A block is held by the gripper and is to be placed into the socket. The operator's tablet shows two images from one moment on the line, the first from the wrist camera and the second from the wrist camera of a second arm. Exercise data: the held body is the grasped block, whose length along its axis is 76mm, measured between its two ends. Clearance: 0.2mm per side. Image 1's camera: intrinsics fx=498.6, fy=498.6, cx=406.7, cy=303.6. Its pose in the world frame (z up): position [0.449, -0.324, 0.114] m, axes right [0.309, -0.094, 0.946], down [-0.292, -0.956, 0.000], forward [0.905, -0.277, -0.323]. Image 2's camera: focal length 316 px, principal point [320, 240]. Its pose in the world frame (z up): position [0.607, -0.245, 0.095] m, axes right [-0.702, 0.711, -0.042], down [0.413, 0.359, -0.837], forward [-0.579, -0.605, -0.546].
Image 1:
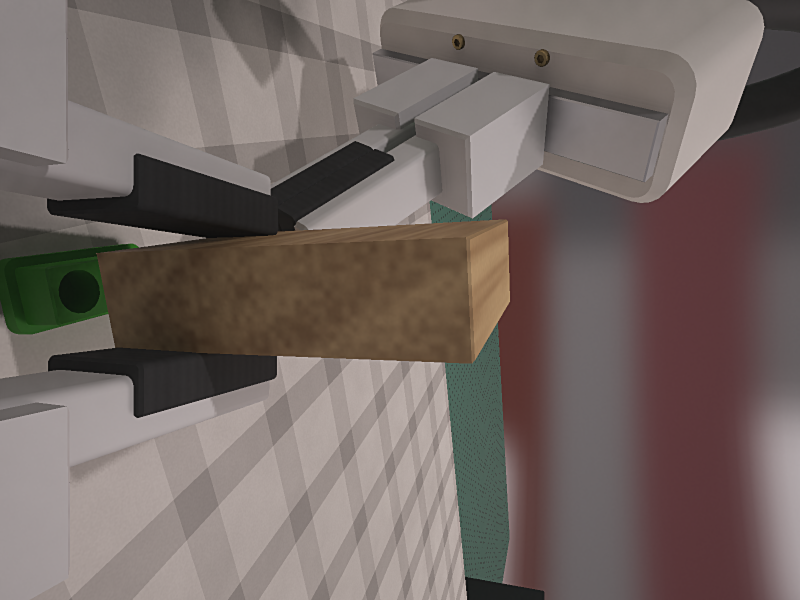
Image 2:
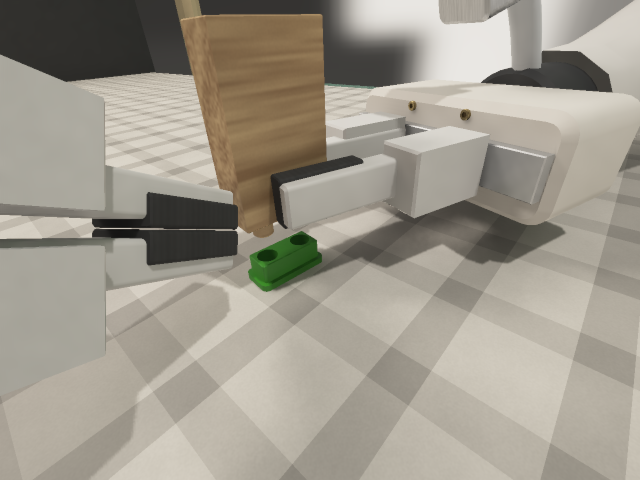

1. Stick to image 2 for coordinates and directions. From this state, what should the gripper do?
It's lined up and straight, so push it straight in.
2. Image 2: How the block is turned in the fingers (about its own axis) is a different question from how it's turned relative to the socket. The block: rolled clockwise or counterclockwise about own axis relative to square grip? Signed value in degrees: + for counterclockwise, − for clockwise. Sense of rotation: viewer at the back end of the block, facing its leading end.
11
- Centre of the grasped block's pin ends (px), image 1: [156, 283]
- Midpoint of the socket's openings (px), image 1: [116, 283]
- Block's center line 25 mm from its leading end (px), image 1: [249, 281]
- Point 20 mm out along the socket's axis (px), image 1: [185, 282]
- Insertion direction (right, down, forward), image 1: [-0.95, 0.00, 0.32]
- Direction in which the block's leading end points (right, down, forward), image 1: [-0.95, 0.00, 0.32]
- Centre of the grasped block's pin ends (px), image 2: [281, 225]
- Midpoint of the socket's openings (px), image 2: [284, 247]
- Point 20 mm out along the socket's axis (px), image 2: [279, 208]
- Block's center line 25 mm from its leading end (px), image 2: [274, 171]
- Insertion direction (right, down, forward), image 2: [0.04, 0.84, 0.55]
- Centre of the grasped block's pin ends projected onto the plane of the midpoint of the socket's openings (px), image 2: [283, 247]
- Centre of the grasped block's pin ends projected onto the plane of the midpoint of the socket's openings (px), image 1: [116, 283]
